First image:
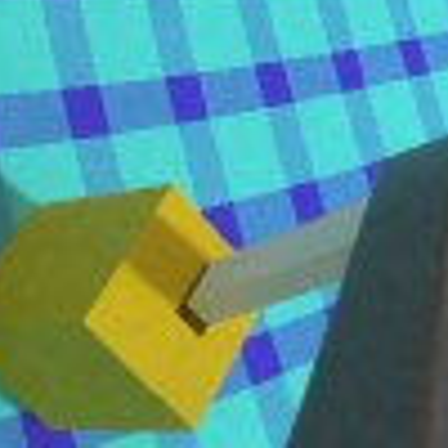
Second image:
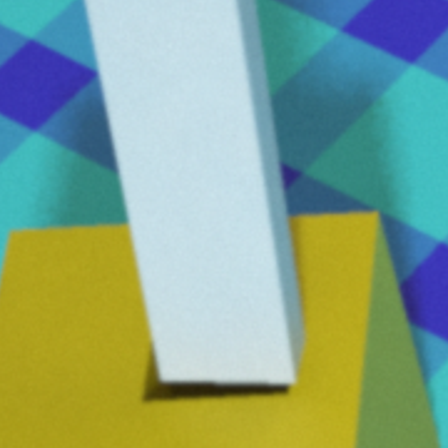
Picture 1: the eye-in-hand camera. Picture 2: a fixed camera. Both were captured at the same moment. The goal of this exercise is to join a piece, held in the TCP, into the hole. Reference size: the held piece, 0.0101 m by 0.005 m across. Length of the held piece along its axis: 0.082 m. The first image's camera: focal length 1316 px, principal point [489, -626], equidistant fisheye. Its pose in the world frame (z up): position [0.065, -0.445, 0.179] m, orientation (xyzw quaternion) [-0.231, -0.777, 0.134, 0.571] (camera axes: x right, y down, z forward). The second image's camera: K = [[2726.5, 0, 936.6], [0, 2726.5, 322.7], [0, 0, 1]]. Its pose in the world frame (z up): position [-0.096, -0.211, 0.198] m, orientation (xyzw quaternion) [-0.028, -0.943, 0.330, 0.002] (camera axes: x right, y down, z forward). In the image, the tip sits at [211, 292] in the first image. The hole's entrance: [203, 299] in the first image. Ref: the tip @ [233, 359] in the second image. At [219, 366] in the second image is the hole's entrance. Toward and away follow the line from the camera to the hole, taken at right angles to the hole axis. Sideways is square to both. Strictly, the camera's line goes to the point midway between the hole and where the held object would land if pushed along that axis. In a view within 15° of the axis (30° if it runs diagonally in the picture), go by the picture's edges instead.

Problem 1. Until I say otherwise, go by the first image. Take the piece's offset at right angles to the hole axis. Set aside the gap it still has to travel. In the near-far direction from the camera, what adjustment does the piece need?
Move it nearer the camera.
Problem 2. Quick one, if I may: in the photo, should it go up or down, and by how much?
Down, 1 mm
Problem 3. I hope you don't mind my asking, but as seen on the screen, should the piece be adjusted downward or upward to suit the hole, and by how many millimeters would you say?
Downward, 1 mm
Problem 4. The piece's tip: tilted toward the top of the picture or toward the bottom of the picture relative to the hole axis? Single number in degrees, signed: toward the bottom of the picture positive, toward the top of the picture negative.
9.3
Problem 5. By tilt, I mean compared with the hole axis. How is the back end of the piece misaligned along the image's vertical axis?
Tilted up
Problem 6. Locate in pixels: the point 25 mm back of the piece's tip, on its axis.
[328, 249]
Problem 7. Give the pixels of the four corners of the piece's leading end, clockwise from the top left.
[212, 260], [234, 281], [210, 326], [186, 304]
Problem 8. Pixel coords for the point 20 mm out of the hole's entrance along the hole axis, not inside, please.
[306, 286]
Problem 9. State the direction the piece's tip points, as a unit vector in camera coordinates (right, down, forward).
[-0.75, 0.61, 0.25]
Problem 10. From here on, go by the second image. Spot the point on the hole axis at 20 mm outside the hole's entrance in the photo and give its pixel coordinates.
[157, 195]
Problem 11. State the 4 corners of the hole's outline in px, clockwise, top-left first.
[151, 339], [296, 331], [288, 394], [141, 401]
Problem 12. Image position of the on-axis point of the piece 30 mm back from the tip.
[179, 43]
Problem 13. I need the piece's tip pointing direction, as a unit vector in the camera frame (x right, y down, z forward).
[-0.05, 0.74, 0.67]
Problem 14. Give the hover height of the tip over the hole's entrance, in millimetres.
1 mm
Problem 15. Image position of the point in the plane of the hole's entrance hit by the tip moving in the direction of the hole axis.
[236, 366]
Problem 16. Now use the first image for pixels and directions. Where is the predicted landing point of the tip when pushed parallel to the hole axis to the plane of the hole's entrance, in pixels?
[206, 293]
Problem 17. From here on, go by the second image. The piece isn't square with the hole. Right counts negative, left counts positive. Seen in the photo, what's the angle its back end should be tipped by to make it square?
6.9°
